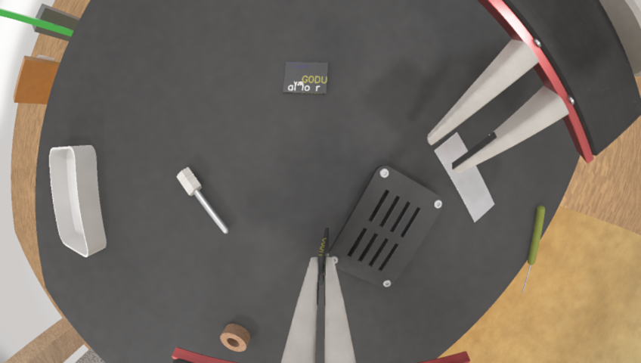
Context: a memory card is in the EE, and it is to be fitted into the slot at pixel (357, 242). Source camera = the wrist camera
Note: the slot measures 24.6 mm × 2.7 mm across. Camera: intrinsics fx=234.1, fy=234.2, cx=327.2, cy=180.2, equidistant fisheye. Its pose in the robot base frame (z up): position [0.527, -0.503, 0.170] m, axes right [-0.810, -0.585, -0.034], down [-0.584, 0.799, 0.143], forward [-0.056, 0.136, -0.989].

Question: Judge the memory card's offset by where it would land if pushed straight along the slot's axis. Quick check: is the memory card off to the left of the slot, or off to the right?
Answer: It's off to the left.
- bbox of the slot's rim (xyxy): [347, 227, 367, 257]
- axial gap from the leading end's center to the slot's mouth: 4.0 mm

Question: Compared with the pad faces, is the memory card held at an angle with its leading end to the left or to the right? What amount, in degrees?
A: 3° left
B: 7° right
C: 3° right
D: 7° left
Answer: B
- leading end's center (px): (327, 242)

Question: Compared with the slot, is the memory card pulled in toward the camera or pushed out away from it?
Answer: Pulled in

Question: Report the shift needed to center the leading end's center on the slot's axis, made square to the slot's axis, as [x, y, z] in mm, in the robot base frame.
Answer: [-18.8, -10.7, 0.0]

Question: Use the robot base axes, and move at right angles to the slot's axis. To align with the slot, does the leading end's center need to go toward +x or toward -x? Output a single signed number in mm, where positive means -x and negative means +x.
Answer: +18.8
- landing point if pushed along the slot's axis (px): (327, 239)

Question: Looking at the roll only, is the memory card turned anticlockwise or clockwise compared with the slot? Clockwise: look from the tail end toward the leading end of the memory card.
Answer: anticlockwise

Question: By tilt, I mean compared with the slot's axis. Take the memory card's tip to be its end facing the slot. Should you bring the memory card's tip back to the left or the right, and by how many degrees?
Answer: The left, 6°

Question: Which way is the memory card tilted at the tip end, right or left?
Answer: Right

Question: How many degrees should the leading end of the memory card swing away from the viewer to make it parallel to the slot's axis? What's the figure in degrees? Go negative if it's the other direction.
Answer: +10
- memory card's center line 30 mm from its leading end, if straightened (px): (325, 261)

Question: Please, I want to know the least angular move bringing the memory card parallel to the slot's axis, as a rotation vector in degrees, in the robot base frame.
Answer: [11, 2, 0]
